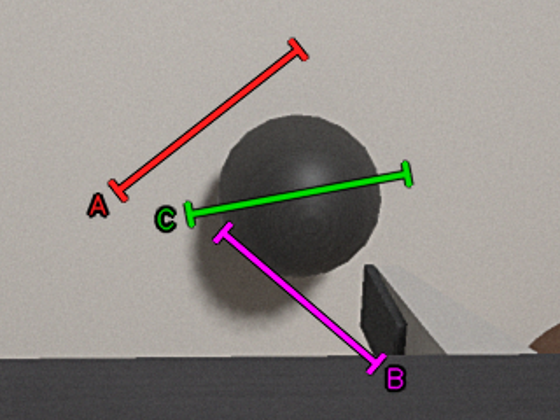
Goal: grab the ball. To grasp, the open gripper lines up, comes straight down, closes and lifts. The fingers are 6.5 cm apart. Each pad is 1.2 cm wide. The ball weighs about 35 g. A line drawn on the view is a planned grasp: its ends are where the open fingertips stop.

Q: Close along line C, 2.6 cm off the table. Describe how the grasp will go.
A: It's held firmly, and lifts cleanly.
